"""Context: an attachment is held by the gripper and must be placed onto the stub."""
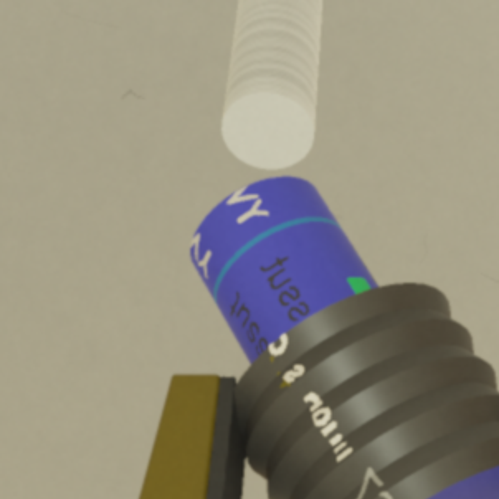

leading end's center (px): (255, 227)
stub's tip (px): (268, 132)
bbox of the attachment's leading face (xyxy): [189, 174, 319, 276]
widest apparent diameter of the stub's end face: 93 px
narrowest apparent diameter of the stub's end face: 75 px
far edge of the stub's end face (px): (264, 168)
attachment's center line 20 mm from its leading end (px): (343, 373)
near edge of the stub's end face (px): (271, 93)
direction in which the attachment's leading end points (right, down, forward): [-0.48, -0.81, 0.34]
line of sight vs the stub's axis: 37 degrees
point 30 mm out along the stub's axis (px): (250, 309)
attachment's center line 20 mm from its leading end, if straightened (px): (241, 366)
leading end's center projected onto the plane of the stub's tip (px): (267, 103)
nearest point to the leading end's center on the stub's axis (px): (255, 255)
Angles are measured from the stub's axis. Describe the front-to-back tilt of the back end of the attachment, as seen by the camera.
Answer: Leaning away from the camera
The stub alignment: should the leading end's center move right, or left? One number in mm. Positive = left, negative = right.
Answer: -0.3
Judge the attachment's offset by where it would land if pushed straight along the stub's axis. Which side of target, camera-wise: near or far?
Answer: Near.
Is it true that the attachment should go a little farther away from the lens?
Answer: Yes
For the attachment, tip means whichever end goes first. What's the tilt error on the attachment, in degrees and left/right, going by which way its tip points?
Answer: 31° left
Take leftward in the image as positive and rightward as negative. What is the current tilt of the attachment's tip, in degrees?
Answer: 31°
